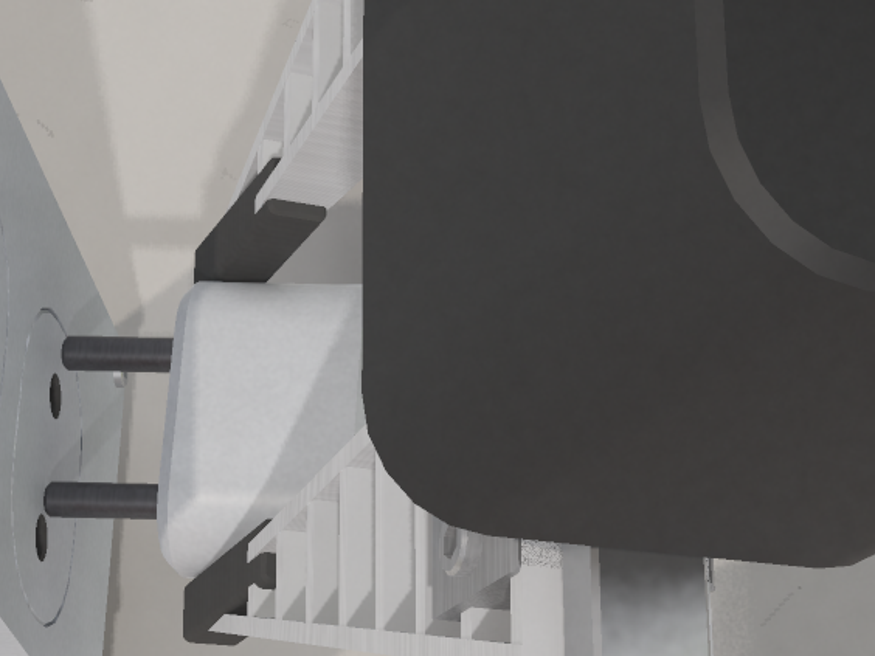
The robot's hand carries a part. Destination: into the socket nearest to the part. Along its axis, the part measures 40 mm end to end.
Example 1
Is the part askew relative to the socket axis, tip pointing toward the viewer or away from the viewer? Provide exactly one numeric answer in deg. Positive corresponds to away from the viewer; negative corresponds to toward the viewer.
1
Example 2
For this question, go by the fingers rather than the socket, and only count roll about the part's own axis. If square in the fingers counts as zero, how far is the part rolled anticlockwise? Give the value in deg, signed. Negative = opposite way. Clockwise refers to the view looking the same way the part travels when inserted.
0
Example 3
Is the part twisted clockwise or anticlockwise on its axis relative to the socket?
Anticlockwise
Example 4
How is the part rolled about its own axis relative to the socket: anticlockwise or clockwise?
Anticlockwise
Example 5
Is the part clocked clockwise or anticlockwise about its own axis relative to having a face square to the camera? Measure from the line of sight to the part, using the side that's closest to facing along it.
Clockwise
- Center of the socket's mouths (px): (48, 466)
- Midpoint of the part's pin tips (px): (56, 425)
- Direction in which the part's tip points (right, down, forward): [-1.00, -0.02, 0.01]
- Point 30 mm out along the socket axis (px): (292, 460)
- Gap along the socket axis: 1.1 mm
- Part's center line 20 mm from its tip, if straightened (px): (219, 421)
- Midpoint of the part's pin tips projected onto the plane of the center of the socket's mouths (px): (47, 425)
